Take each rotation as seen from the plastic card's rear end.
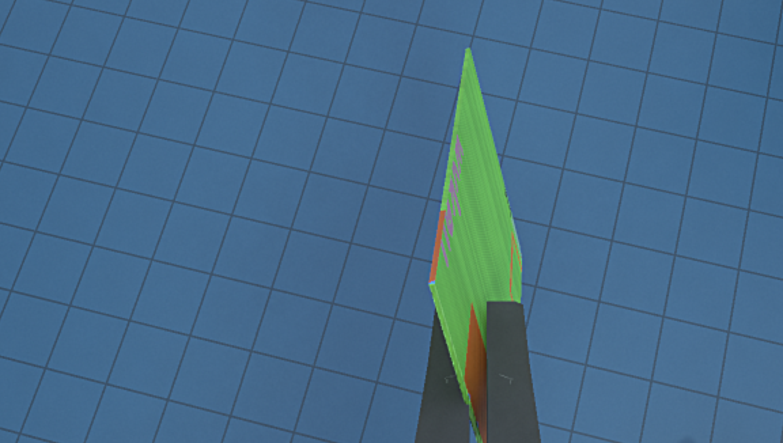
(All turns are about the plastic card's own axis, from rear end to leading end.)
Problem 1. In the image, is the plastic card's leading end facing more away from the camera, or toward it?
Away

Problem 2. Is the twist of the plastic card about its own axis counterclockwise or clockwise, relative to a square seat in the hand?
Counterclockwise

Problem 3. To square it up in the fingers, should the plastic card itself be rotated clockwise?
Yes
